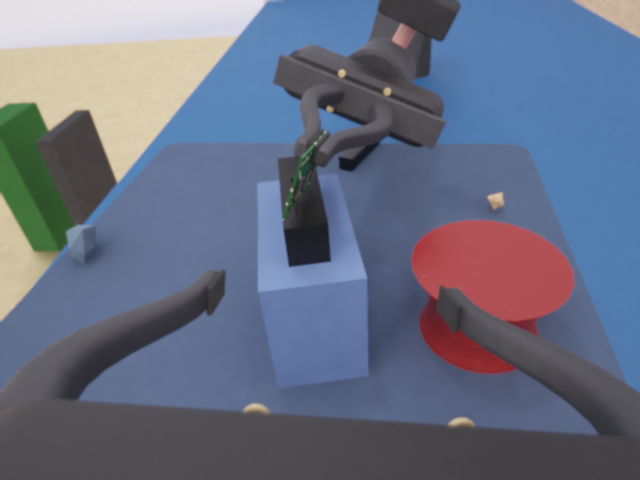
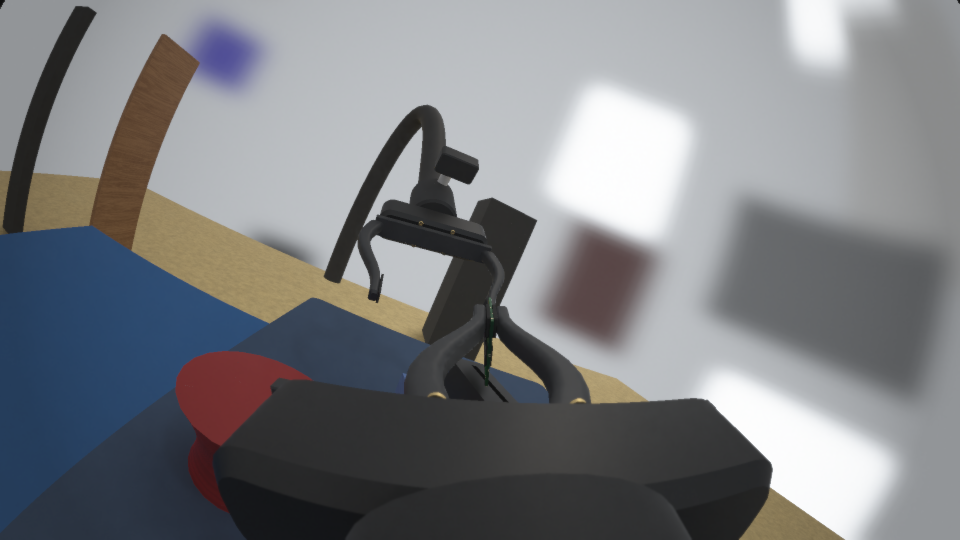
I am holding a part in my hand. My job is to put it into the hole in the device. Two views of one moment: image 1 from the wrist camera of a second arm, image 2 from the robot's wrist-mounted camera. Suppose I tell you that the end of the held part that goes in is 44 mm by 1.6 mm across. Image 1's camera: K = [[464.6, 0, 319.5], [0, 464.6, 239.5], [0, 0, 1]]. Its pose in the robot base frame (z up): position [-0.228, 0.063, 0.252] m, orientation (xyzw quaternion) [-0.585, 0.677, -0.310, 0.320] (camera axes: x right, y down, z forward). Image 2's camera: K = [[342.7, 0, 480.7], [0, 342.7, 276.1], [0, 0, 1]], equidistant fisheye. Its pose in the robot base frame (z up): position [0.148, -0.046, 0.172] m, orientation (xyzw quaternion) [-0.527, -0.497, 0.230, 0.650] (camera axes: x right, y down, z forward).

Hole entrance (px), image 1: [296, 197]
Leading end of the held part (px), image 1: [296, 202]
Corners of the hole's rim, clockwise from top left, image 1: [290, 178], [297, 177], [303, 219], [296, 220]
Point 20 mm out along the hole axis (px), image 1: [293, 167]
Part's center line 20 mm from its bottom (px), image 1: [306, 170]
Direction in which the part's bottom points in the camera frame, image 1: [-0.29, 0.78, 0.56]
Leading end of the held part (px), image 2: [485, 367]
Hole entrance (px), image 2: [490, 384]
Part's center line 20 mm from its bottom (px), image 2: [488, 335]
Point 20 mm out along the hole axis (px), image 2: [505, 352]
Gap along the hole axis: 5 mm
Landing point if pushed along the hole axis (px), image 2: [482, 374]
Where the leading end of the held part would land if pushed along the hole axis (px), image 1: [297, 208]
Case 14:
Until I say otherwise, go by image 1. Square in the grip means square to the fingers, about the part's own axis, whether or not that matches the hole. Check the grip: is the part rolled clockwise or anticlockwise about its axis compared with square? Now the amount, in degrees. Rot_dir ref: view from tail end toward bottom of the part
0.0 deg
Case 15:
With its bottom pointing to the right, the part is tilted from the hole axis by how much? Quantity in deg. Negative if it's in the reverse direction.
-21.1
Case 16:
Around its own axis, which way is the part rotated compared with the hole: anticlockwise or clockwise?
Clockwise
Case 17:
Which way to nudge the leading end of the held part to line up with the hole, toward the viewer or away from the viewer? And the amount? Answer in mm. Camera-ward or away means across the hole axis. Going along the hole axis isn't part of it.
12 mm away
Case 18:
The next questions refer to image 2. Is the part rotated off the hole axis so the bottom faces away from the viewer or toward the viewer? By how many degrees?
12.0 deg away
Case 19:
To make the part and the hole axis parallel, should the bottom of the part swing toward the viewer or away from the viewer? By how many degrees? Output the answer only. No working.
12.0 deg toward
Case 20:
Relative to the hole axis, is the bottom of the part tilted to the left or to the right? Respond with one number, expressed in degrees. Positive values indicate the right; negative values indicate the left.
+17.5
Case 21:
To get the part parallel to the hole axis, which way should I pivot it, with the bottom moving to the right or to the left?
Left
